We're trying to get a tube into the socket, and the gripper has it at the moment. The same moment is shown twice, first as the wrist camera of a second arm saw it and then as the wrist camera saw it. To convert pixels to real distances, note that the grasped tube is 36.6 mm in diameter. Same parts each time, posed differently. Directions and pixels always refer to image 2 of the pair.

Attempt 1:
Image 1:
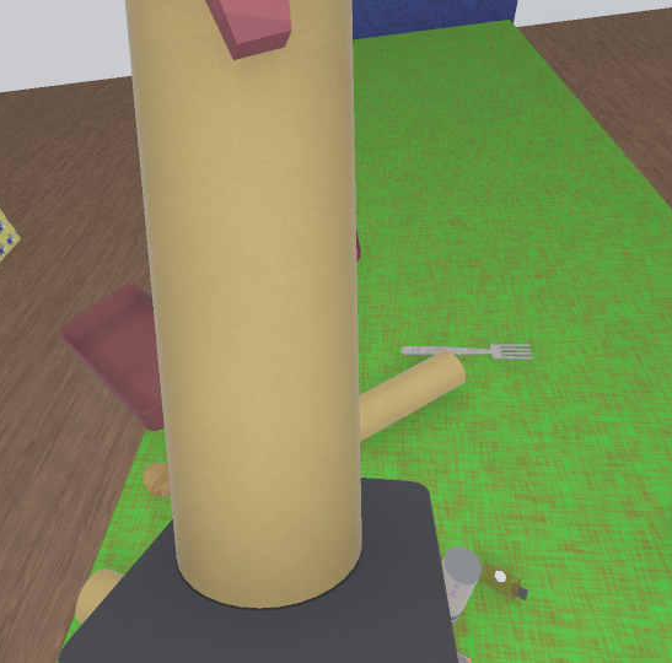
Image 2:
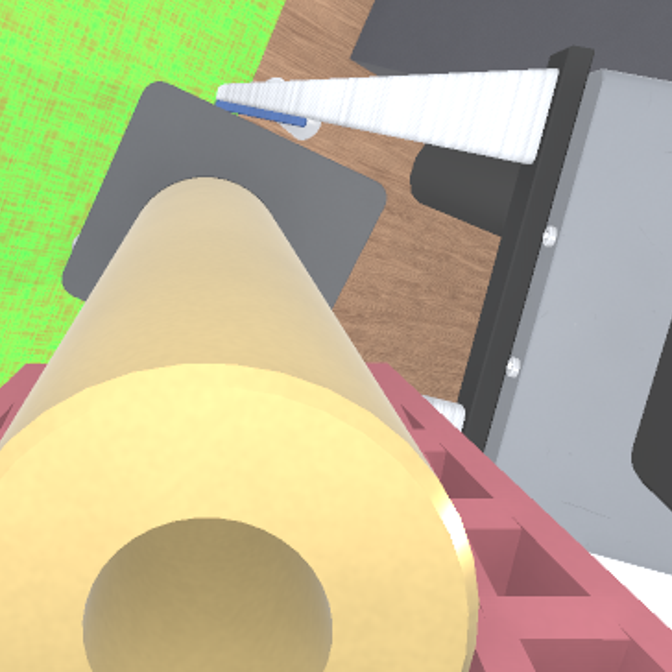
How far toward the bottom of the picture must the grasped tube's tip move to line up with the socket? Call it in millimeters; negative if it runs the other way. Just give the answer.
0.1
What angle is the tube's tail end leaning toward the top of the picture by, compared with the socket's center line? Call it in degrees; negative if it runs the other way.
-1
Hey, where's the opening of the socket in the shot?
(205, 253)
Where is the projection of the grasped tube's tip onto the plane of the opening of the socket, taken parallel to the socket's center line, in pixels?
(205, 253)
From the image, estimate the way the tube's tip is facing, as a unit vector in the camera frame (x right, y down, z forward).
[0.01, -0.17, 0.99]

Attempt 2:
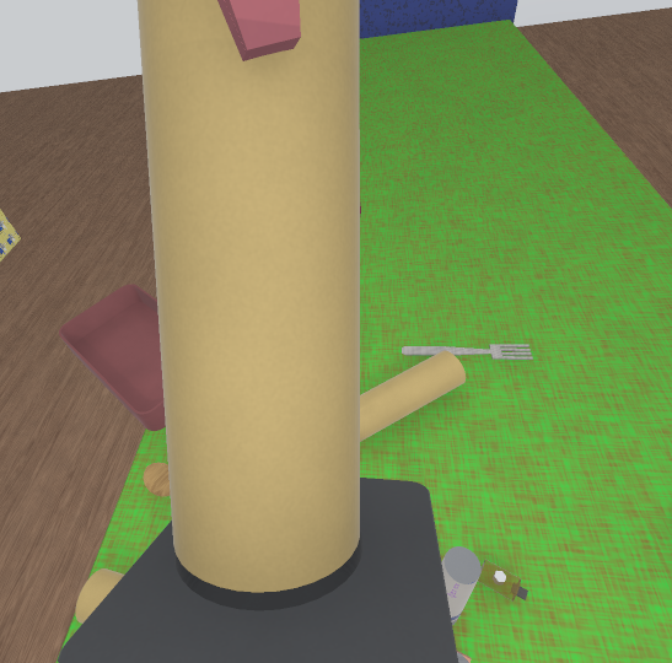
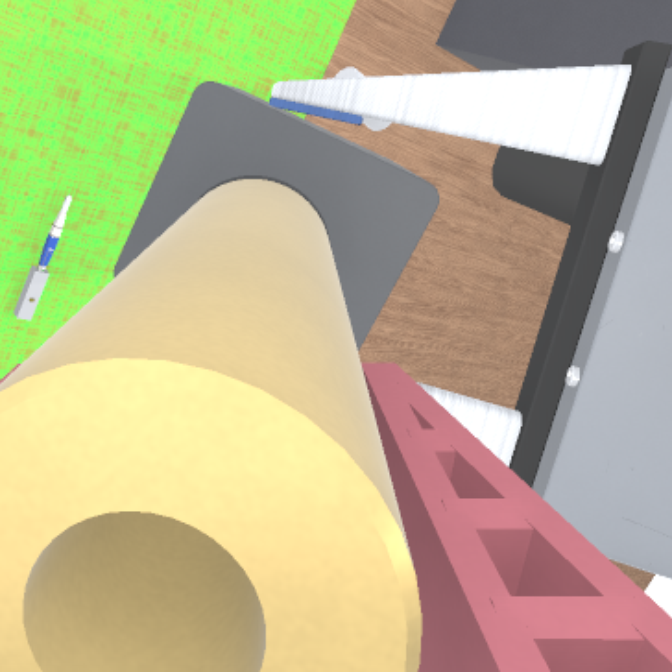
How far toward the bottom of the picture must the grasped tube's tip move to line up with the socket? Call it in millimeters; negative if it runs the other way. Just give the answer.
-0.3
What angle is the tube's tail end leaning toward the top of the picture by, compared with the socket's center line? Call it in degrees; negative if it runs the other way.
1
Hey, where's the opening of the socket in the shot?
(253, 251)
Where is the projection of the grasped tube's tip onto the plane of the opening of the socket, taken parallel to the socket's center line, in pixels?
(253, 252)
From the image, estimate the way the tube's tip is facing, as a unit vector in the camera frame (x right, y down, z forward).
[0.14, -0.16, 0.98]
